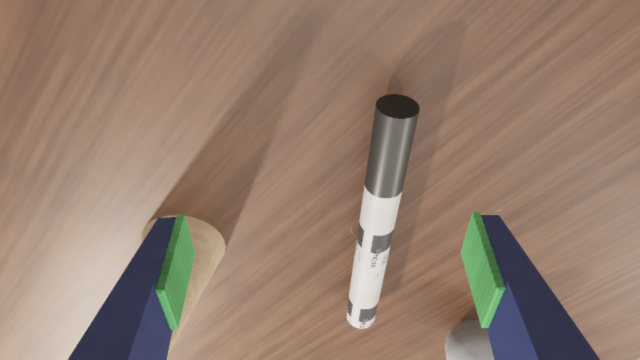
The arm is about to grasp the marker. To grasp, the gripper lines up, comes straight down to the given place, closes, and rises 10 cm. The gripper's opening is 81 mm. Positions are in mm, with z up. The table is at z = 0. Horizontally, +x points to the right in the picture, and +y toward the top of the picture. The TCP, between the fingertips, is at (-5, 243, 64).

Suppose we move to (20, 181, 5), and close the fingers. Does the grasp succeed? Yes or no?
Yes

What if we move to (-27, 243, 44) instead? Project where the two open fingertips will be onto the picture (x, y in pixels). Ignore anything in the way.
(132, 187) and (382, 185)

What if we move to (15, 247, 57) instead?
(259, 204) and (529, 202)

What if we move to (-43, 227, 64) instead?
(78, 266) and (335, 264)
